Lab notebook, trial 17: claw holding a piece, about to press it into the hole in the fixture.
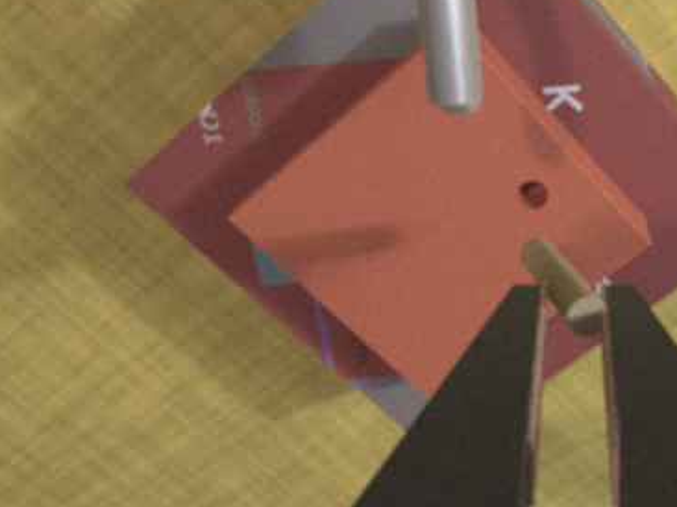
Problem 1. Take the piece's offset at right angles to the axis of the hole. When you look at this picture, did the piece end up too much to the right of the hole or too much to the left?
right
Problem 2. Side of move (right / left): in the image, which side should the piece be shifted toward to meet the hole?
Left
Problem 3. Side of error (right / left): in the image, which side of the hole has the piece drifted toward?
Right
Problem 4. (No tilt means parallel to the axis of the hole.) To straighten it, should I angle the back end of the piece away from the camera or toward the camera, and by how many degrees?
Away from the camera, 13.1 degrees
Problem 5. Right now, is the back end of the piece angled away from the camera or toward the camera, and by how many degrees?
Toward the camera, 13.1 degrees
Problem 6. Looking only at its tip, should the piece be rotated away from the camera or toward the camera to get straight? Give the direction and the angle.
Toward the camera, 13.1°
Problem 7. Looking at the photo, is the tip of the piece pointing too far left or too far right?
It's pointing too far left.
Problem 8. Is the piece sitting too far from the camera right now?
Yes
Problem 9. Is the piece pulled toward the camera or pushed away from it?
pushed
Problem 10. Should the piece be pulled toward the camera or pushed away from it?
pulled
